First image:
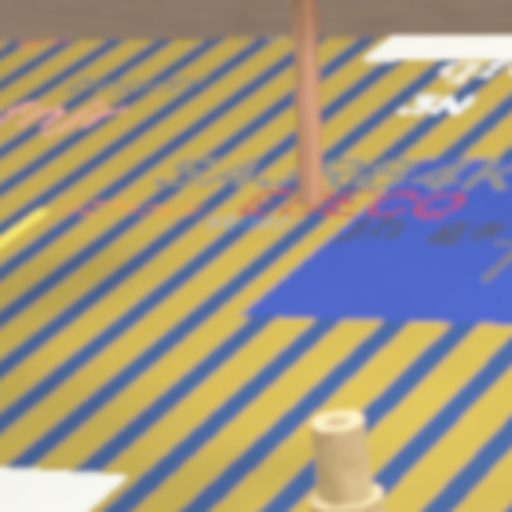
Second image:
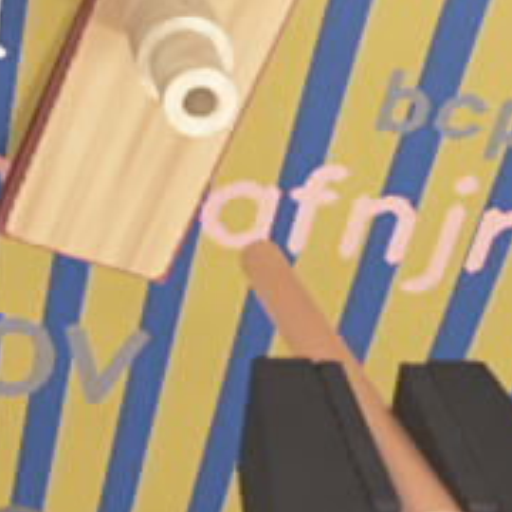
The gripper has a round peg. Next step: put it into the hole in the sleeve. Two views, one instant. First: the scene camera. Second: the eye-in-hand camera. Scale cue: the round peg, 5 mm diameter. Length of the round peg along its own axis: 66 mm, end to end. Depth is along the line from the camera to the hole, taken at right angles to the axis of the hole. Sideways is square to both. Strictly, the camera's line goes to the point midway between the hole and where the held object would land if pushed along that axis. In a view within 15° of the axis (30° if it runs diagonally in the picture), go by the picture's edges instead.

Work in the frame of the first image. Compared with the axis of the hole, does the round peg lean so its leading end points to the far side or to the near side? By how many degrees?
Near side, 10 deg

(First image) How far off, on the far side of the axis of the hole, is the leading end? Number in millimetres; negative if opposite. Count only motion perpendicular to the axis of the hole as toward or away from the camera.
0.1

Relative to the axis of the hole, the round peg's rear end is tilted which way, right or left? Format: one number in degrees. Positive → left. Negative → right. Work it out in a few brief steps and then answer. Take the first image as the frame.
Leading end at (311, 205)
30 mm back along its center line: (306, 55)
If it were straight, that would be at (293, 59)
The difference has a component of 13.4 px right
At about 5.1 px/mm, that's 13.4 / 5.1 = 2.6 mm
Its rear end leans asin(2.6 / 30) = 5° that way, so its leading end points left
Final answer: -5
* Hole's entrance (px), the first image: (336, 420)
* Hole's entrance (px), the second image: (200, 104)
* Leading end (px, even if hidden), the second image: (259, 258)
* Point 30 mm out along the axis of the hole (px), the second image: (236, 198)
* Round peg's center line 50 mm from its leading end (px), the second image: (381, 448)
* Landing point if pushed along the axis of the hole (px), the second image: (200, 103)
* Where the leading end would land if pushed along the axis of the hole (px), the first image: (337, 419)

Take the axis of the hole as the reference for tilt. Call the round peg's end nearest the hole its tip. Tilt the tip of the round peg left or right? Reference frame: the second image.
Right
